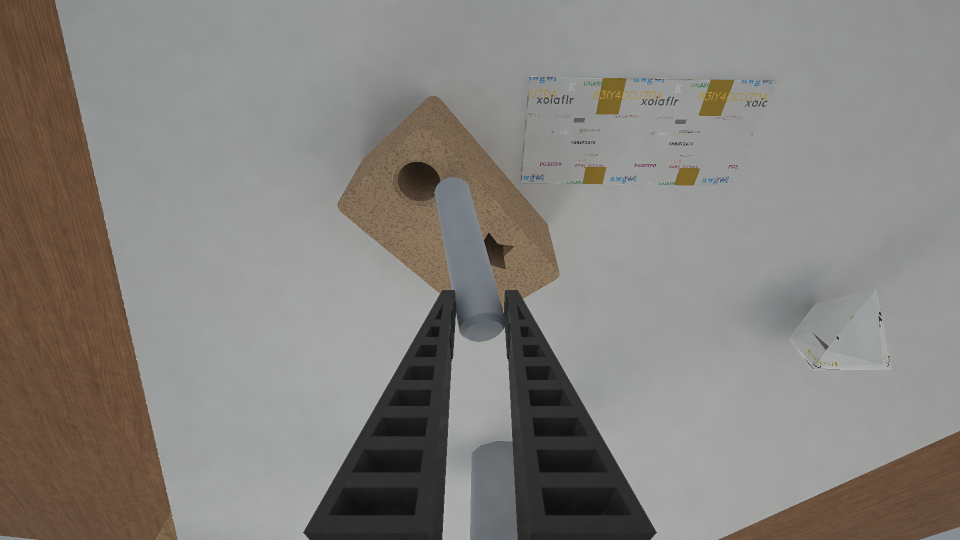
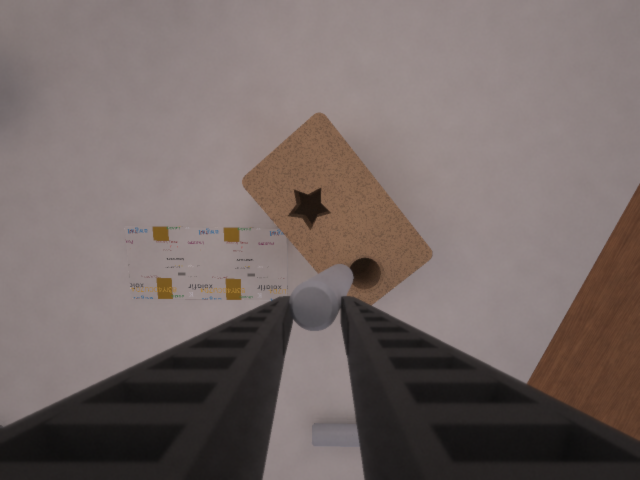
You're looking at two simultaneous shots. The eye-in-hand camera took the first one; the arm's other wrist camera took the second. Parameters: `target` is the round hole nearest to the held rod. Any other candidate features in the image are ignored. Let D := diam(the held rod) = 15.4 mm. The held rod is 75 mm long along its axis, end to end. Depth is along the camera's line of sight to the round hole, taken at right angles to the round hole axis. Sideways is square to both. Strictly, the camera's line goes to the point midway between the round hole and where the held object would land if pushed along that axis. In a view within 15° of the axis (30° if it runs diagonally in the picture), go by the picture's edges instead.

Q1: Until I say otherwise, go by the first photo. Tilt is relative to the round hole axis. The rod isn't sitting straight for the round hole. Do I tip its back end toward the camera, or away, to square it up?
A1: Toward

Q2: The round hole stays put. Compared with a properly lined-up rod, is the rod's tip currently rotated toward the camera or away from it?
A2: The tip is rotated 6.6° toward the camera.

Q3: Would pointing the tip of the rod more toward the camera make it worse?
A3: Yes

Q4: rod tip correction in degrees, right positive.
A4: 12.6

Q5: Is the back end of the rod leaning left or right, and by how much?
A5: Right, 12.6°

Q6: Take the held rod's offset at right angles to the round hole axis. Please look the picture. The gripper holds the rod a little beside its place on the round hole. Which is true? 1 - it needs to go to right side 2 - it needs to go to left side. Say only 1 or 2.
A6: 2

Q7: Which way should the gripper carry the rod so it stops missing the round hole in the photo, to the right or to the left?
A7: It should carry it to the left.

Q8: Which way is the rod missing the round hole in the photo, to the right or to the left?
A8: It's missing it to the right.
